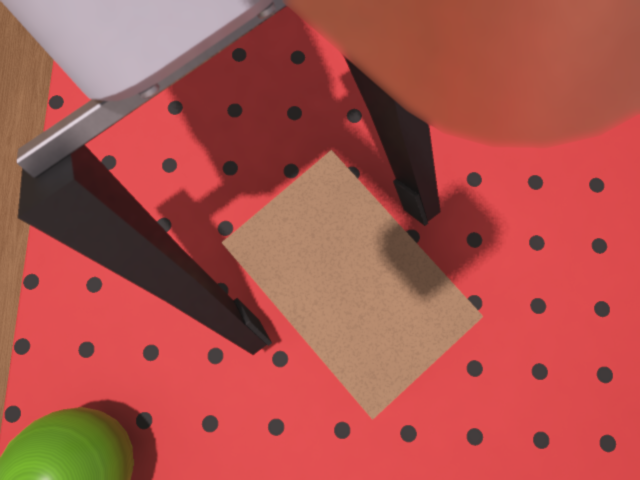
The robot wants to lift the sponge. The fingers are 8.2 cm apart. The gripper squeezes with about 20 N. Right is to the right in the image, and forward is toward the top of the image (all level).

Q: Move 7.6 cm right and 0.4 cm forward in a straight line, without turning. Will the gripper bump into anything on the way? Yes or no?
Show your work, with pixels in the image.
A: Path of the gripper's tip: (341, 273) to (514, 264)
Height above the table: 1.1 cm to 1.1 cm
After 1.3 cm, a finger hits the sponge at (269, 296).
Answer: Yes
